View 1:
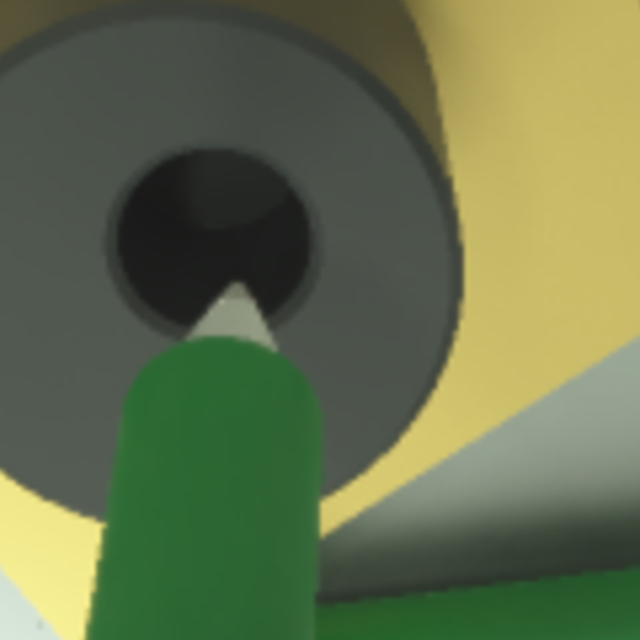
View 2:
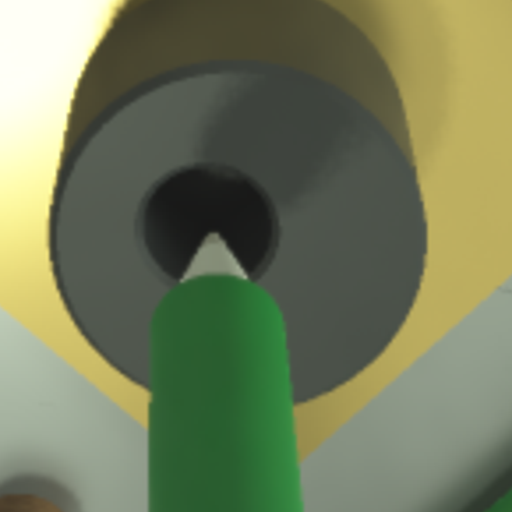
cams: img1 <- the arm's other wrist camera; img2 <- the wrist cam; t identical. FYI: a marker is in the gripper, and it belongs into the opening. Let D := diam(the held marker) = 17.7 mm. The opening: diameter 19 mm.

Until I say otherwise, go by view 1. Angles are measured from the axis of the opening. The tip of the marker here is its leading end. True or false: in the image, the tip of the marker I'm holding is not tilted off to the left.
True
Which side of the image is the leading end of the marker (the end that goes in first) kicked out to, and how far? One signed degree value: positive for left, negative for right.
-2.9°
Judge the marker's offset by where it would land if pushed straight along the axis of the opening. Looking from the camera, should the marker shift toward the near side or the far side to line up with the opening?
Near side
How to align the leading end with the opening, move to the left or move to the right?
left
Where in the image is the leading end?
(237, 292)
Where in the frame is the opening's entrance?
(214, 246)
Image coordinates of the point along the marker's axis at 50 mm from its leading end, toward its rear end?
(210, 544)
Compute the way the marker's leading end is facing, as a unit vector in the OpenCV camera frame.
[-0.01, -0.55, 0.83]
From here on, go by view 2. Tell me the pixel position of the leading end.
(212, 238)
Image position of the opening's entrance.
(207, 231)
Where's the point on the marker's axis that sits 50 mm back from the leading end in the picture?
(221, 415)
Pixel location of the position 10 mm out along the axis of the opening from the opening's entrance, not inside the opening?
(206, 259)
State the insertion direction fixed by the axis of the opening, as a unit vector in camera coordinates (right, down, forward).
[-0.08, -0.54, 0.84]
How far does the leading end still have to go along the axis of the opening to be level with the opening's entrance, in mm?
8 mm
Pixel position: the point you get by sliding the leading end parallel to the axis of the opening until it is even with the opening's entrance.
(213, 216)
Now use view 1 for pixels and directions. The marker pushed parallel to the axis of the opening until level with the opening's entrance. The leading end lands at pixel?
(237, 259)
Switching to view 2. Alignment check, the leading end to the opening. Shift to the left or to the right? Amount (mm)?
left, 1 mm
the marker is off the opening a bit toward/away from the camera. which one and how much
toward, 2 mm
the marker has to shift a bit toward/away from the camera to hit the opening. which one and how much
away, 2 mm
